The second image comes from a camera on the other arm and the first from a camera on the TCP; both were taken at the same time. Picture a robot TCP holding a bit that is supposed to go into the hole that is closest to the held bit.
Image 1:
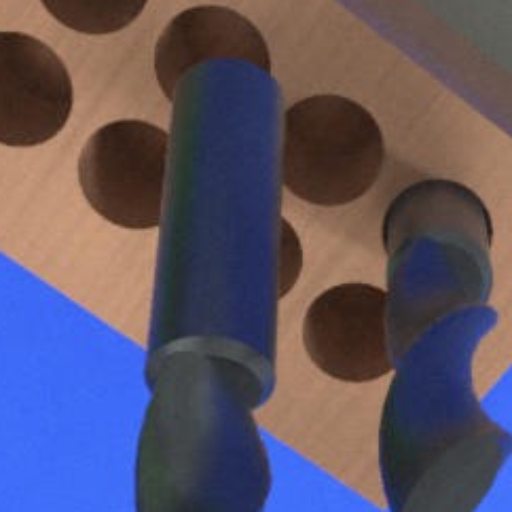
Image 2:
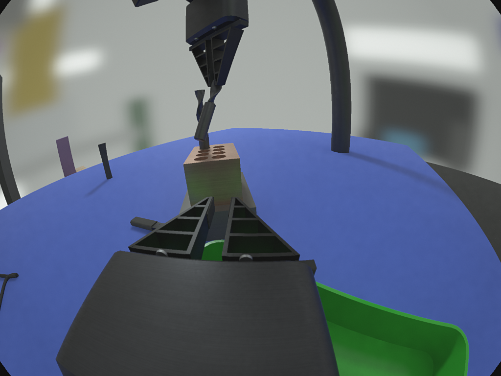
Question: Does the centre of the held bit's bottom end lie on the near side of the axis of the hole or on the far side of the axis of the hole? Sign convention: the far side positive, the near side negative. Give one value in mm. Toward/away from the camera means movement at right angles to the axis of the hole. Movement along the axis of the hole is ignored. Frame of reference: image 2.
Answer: 3.3

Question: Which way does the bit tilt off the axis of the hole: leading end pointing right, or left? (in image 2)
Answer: left

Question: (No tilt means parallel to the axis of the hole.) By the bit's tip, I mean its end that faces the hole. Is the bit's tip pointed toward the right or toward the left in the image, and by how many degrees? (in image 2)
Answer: Toward the left, 22°

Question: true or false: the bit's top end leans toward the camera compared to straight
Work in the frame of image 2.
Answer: false
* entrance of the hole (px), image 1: [212, 64]
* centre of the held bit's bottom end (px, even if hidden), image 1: [229, 95]
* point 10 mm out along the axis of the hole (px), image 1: [201, 83]
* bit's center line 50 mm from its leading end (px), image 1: [204, 460]
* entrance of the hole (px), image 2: [202, 154]
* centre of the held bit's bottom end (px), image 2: [199, 140]
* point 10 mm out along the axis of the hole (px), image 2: [201, 145]
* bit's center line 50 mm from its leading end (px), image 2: [213, 96]
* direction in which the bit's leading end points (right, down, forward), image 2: [-0.25, 0.97, 0.04]
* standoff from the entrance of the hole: 14.7 mm
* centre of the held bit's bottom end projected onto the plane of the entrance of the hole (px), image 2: [200, 154]
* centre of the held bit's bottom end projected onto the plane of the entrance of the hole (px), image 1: [243, 67]
